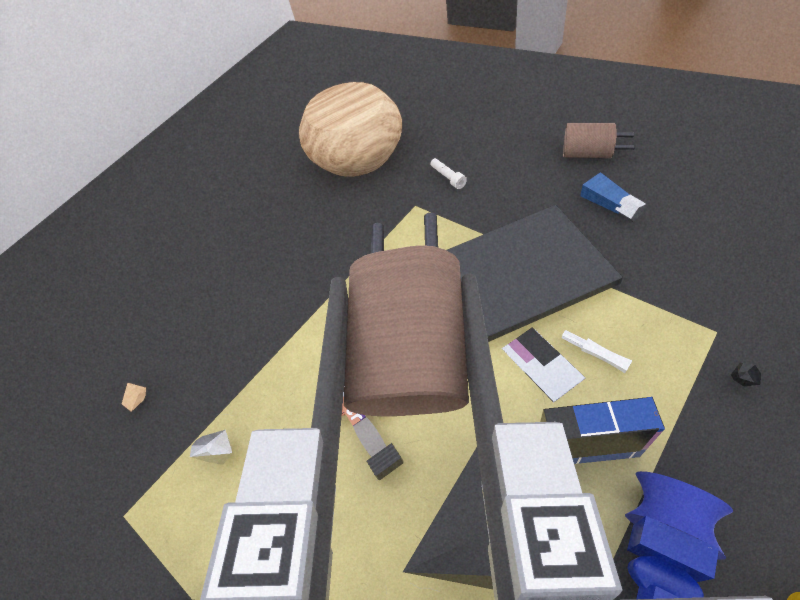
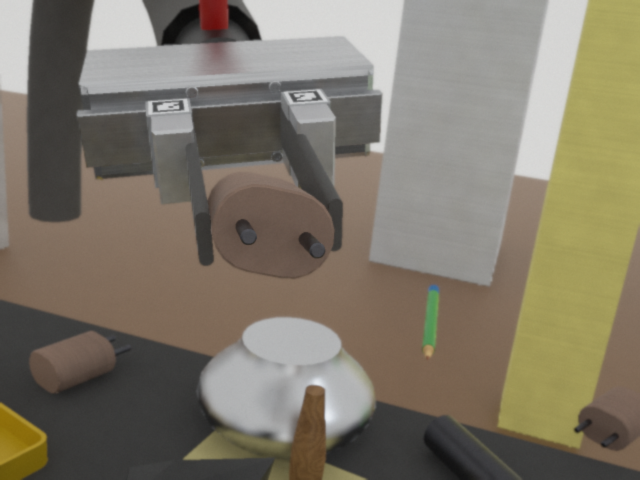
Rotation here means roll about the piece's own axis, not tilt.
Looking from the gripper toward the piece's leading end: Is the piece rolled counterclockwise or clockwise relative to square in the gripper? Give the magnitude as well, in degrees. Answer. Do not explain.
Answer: counterclockwise, 17°

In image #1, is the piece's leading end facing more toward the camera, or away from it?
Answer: away

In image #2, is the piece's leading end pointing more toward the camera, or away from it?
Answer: toward

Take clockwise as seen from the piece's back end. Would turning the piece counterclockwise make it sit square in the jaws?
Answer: no
